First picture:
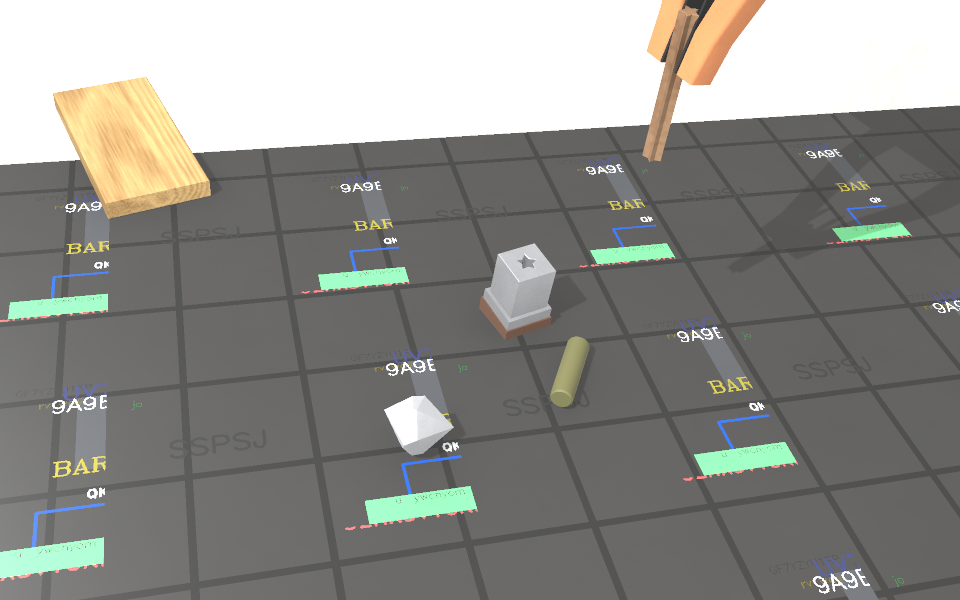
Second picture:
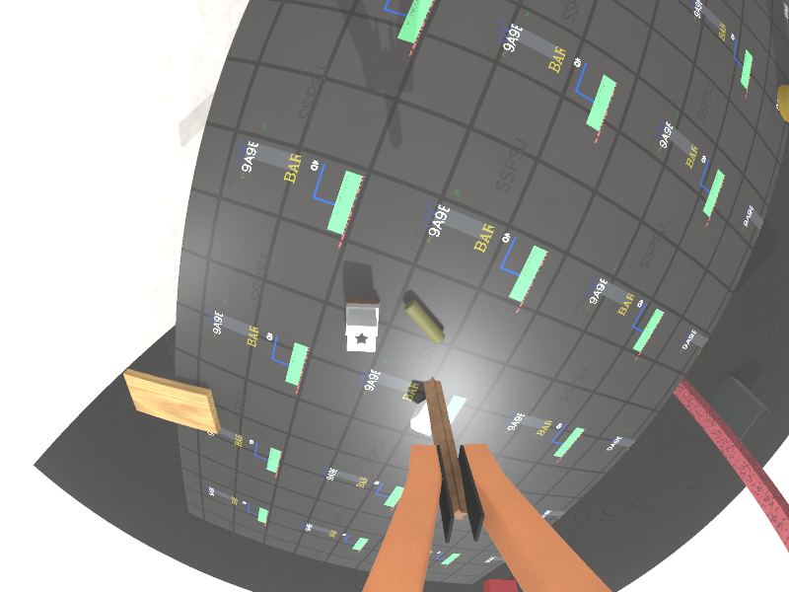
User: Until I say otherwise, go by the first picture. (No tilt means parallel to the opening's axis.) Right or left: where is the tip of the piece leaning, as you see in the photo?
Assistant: right
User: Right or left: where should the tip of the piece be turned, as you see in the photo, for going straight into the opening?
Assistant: left
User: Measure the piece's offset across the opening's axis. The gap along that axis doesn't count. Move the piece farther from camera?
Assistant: Yes
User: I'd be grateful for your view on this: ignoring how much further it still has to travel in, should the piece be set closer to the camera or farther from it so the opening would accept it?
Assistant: farther
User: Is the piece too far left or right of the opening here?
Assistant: right
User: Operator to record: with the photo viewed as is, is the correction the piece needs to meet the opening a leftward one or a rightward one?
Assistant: Leftward
